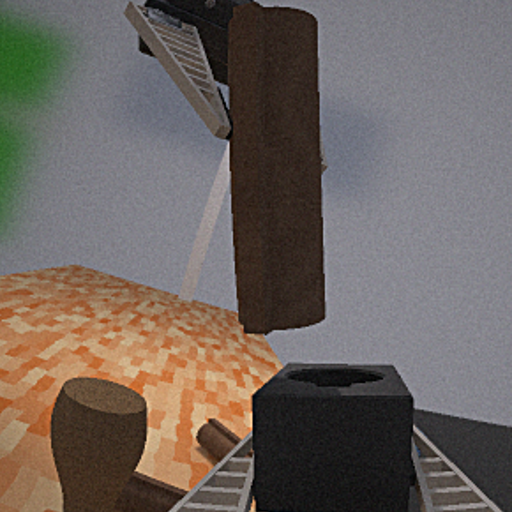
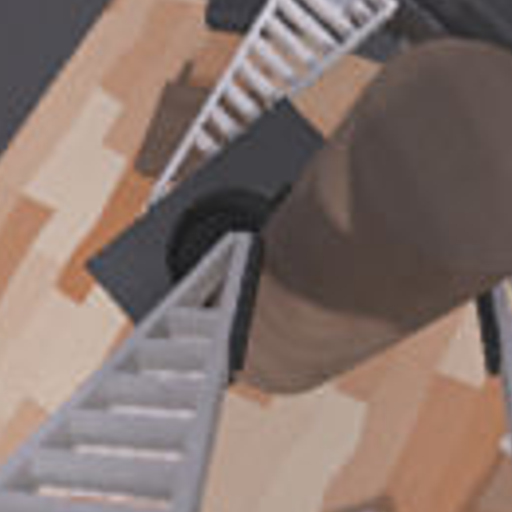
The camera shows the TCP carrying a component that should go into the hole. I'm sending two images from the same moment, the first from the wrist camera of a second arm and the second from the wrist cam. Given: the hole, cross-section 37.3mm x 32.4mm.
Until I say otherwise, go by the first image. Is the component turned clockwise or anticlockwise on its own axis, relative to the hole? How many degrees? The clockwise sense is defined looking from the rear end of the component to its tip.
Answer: Clockwise, 15.9°
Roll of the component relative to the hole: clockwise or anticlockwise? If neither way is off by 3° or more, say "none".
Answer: Clockwise
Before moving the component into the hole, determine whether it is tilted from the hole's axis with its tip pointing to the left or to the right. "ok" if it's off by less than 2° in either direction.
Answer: Right
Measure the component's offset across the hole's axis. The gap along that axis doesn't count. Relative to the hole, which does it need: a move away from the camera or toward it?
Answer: toward
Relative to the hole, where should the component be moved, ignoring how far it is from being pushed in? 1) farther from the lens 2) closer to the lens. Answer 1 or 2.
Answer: 2
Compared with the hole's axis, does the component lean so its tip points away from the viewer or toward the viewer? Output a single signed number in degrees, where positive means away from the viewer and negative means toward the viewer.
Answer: 13.1
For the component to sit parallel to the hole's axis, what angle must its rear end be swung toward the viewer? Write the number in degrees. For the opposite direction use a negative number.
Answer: -13.1
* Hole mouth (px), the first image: [335, 375]
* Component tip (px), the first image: [282, 317]
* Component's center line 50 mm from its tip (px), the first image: [275, 172]
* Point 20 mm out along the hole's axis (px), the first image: [336, 316]
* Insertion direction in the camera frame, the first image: [-0.01, 1.00, -0.01]
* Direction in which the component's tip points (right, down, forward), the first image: [0.03, 0.97, 0.22]
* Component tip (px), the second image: [282, 325]
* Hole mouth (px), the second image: [239, 255]
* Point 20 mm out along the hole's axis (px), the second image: [238, 243]
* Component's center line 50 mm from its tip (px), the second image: [349, 266]
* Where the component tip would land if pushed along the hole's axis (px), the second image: [279, 330]
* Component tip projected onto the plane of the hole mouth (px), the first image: [281, 371]
